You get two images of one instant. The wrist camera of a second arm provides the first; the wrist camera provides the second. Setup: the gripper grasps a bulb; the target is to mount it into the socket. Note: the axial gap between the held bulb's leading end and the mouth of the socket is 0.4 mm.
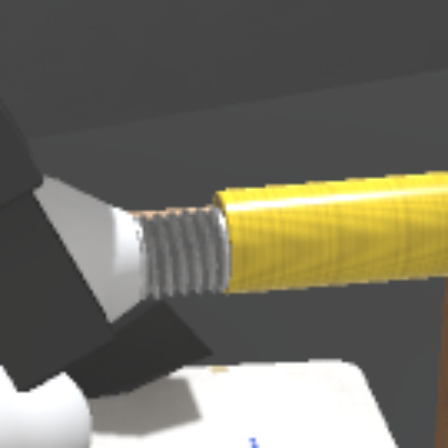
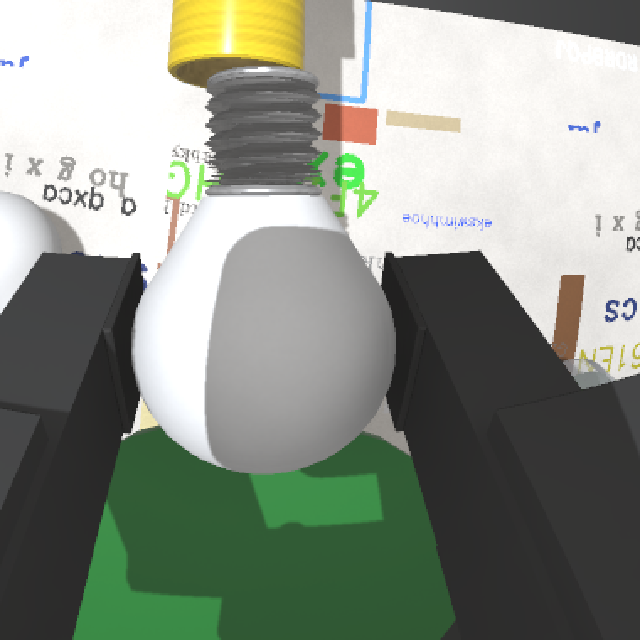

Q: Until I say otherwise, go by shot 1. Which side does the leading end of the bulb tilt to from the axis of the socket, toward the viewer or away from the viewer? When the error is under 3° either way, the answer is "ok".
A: ok

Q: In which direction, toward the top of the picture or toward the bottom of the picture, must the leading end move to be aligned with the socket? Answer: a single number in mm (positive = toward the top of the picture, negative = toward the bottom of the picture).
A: 1

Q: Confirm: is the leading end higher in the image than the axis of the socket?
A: No

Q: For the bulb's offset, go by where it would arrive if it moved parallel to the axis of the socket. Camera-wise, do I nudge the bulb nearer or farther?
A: farther

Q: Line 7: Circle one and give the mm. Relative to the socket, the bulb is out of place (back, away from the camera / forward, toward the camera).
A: Forward, toward the camera, 4 mm

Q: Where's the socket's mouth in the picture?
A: (219, 242)

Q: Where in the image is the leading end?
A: (221, 248)

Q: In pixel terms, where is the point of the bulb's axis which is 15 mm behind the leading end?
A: (143, 257)

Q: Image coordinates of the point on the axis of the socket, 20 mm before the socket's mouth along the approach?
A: (116, 251)

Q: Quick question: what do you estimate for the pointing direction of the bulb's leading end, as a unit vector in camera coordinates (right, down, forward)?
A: [0.99, -0.11, 0.03]

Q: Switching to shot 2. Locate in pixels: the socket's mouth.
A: (235, 76)

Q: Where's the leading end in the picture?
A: (263, 79)

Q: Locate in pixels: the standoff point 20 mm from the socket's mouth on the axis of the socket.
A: (230, 213)

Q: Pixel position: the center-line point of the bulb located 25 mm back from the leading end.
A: (263, 253)

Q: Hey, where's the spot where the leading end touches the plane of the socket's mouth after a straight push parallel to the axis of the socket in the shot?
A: (263, 76)

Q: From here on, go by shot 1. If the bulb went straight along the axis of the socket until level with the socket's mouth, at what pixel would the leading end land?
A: (223, 248)

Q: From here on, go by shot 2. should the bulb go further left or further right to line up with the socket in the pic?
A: further left
